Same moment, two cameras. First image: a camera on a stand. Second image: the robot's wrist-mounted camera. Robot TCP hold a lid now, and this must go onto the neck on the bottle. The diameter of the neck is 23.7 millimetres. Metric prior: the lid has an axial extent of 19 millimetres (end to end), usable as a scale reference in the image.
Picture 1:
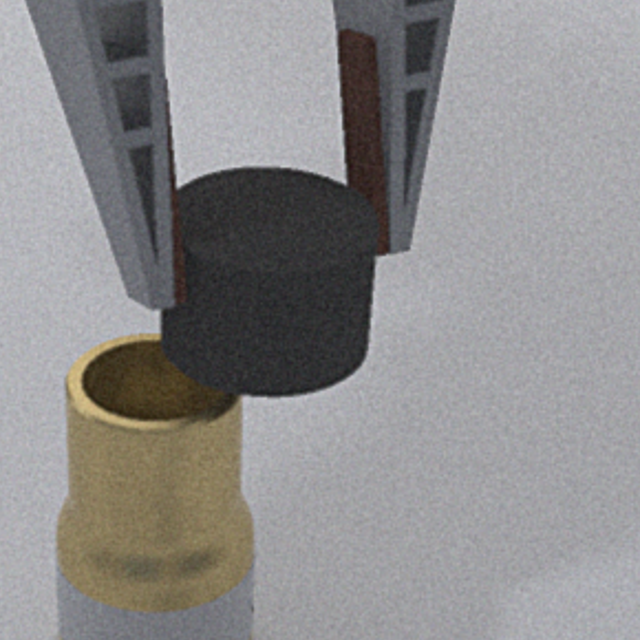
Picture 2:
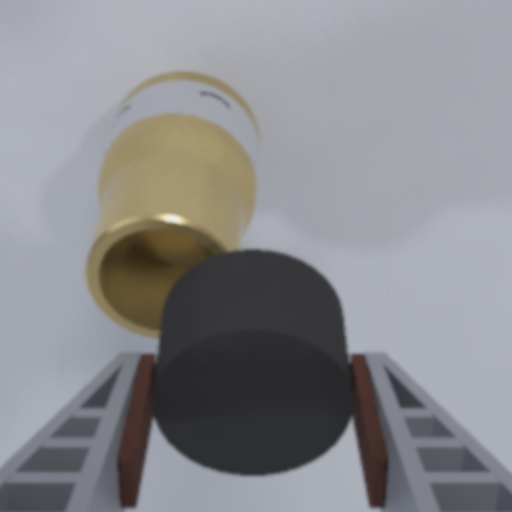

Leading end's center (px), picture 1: (264, 341)
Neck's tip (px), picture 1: (154, 379)
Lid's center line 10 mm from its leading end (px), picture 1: (267, 276)
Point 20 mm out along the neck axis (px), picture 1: (153, 250)
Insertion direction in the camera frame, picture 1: [-0.02, 0.82, 0.57]
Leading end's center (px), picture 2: (252, 323)
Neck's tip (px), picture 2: (161, 282)
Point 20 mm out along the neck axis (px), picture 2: (146, 368)
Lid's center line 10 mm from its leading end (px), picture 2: (252, 366)
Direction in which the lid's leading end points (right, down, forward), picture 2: [0.00, -0.65, 0.76]
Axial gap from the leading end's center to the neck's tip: 4.4 mm
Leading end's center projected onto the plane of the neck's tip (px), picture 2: (253, 305)
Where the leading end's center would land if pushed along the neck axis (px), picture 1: (263, 368)
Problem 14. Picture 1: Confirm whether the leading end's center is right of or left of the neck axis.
Right
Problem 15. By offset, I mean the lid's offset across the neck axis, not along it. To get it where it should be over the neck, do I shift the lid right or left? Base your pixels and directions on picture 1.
left
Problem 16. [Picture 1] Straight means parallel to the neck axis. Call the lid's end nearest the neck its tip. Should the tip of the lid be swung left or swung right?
It should be swung right.
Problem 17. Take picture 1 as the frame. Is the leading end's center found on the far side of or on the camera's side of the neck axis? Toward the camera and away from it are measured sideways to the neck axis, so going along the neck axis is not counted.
Far side
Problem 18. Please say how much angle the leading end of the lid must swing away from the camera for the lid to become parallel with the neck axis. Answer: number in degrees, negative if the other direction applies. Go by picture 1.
1
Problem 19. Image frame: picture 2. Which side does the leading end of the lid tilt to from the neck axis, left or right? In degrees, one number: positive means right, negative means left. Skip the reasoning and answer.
-2
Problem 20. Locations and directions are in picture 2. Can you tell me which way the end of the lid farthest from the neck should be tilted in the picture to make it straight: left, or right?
Left
